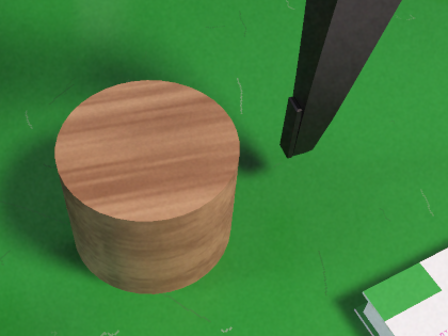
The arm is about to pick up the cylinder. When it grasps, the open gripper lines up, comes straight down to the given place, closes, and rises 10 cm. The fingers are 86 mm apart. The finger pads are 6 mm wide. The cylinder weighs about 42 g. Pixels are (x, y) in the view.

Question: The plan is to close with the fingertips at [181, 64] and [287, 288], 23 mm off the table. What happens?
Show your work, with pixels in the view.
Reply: Way in: clear.
The fingers overlap it by 15 mm from their tips.
They only catch its edge, so the first finger pushes it aside.
Answer: A finger catches its edge, and pushes it aside.
